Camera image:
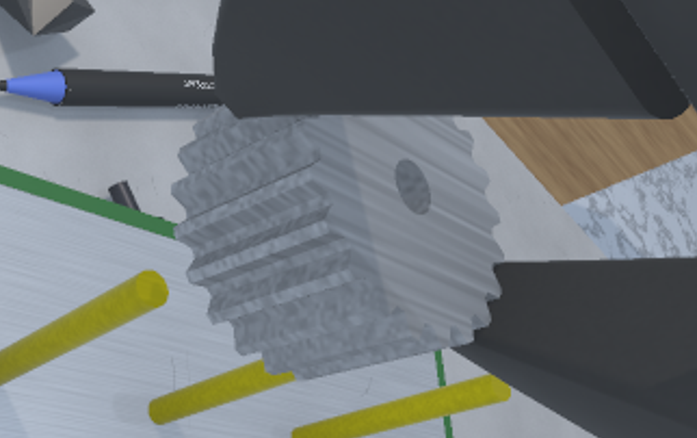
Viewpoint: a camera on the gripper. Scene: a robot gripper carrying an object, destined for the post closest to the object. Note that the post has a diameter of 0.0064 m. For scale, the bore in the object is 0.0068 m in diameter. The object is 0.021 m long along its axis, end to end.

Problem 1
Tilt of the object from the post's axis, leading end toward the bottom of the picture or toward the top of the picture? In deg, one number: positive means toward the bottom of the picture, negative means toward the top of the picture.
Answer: -5
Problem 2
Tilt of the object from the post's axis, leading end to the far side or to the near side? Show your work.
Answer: If it were straight, the object would be seen about 50° from end-on
It's seen about 52° from end-on
Its rear end leans 52 - 50 = 2° to the far side, so its leading end points to the near side
Final answer: near side
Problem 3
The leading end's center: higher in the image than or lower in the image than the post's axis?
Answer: lower
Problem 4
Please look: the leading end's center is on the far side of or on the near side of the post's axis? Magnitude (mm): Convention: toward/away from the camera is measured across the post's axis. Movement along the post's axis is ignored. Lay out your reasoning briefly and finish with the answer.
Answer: Leading end at (278, 238), post at (152, 288)
Gap along the axis ≈ 31.2 mm
Pushed straight on, it lands at (141, 307)
Its miss has a component of 18.8 px to the near side
Scale that way ≈ 4.75 px/mm
Offset = 18.8 / 4.75 = 4.0 mm
Final answer: 4.0 mm to the near side
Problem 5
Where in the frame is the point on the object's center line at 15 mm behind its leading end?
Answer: (371, 202)
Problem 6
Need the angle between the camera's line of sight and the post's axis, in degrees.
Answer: 42
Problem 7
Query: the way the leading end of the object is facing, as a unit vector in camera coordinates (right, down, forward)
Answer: [-0.63, 0.28, 0.72]
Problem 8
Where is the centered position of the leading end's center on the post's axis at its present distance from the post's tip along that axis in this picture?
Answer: (288, 217)
